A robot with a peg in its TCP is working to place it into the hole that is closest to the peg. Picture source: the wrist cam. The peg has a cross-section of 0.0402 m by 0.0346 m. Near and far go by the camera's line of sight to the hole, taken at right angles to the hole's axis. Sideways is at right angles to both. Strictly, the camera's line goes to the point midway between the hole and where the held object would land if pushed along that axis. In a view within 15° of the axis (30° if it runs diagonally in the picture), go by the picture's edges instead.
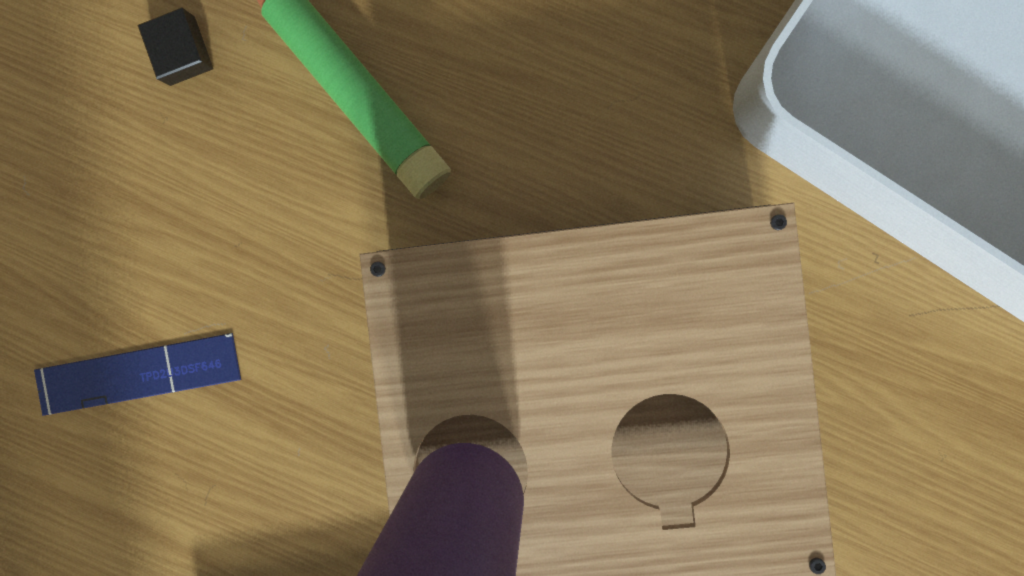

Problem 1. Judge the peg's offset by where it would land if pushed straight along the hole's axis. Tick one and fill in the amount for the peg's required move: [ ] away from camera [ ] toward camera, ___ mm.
Toward camera, 5.0 mm
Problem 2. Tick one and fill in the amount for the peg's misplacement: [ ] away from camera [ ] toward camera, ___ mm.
Away from camera, 5.0 mm
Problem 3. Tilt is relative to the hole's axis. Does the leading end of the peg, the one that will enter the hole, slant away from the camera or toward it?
toward
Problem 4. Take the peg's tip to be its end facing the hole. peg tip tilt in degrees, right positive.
-2
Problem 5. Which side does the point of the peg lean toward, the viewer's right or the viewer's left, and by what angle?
The viewer's left, 2°
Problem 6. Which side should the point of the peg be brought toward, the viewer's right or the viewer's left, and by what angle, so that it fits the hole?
The viewer's right, 2°
